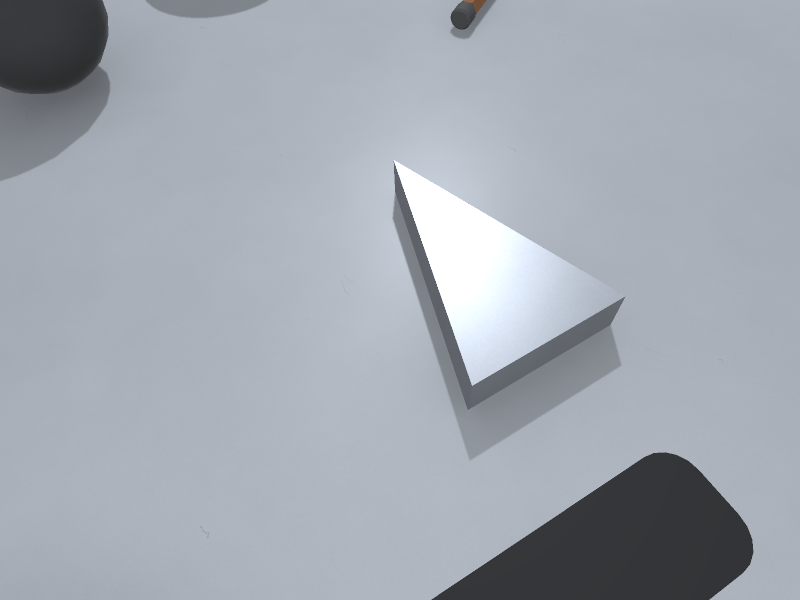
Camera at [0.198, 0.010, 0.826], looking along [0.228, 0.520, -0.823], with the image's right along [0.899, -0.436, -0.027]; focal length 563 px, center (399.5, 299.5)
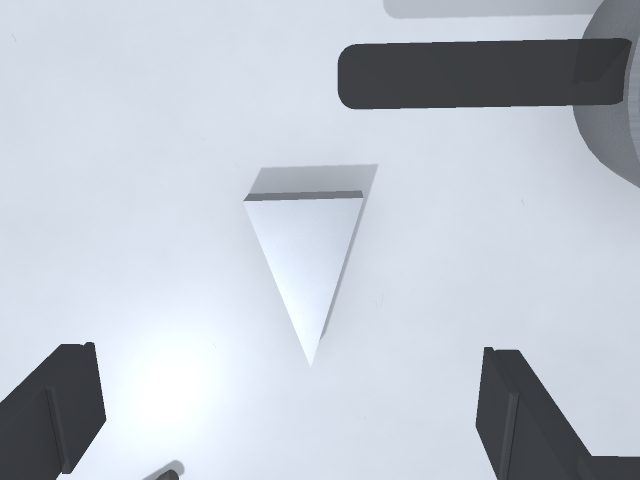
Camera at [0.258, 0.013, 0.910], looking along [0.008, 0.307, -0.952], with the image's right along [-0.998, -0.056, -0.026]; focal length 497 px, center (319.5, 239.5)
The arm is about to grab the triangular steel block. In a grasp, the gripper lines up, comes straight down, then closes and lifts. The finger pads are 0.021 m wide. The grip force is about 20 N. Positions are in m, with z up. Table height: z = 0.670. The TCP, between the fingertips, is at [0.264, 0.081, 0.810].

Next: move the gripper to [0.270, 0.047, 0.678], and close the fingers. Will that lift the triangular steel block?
No
